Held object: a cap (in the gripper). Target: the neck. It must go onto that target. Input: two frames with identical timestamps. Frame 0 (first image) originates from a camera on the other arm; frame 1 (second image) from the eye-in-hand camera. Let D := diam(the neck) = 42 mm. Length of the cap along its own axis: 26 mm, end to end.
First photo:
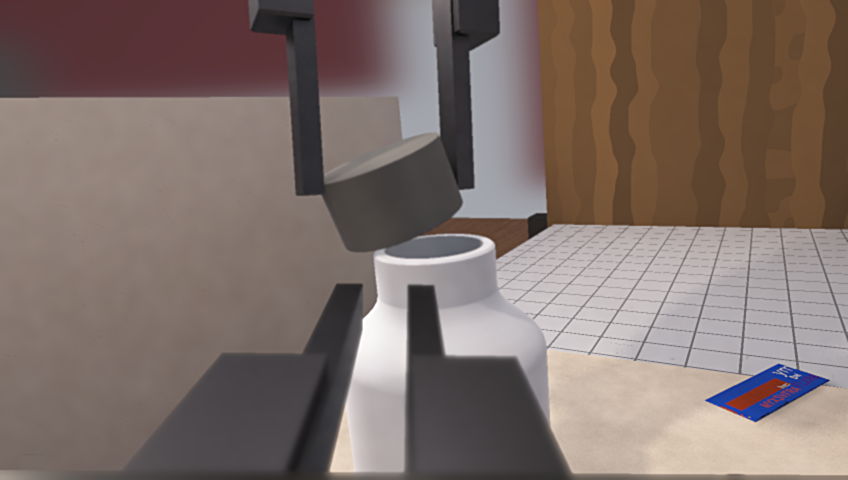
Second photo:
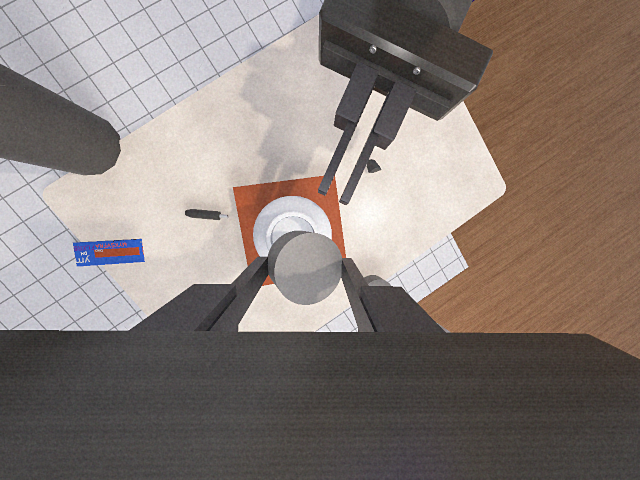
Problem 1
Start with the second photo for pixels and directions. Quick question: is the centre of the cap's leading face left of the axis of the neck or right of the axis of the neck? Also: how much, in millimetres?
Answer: Right, 3.4 mm
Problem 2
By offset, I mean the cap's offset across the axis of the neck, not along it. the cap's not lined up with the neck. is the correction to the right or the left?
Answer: to the left
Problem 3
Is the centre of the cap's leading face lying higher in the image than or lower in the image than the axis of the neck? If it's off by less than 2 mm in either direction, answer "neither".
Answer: Lower
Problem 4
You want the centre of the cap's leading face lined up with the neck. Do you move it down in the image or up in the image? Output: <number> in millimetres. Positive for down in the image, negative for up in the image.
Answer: -16.5
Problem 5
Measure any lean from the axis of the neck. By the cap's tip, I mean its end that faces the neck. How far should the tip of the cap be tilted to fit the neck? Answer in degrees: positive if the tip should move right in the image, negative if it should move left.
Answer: +17°
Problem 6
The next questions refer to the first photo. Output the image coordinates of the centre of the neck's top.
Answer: [433, 246]
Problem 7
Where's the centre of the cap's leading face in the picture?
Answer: [403, 222]
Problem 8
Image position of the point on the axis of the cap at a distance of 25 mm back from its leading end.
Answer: [378, 159]
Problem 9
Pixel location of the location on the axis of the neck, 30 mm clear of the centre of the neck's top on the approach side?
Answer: [426, 159]
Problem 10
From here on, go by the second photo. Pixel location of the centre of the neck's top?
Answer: [293, 238]
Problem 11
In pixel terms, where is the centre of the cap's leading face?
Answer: [298, 261]
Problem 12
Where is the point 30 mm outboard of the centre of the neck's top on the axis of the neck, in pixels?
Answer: [293, 242]
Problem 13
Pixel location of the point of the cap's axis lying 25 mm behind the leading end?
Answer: [310, 268]
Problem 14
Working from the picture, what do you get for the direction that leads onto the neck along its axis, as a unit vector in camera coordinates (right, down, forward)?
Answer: [-0.13, -0.09, 0.99]
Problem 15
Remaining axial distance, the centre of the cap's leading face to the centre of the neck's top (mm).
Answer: 6.9 mm
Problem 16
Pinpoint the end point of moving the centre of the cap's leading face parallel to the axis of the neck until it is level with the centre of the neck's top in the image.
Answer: [297, 259]
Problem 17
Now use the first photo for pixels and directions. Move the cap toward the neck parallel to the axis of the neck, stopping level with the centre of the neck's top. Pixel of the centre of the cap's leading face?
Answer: [405, 241]
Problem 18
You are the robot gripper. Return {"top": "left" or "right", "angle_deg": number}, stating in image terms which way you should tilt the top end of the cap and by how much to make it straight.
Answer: {"top": "right", "angle_deg": 16}
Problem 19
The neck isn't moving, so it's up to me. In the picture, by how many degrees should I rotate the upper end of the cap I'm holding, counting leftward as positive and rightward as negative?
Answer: -16°
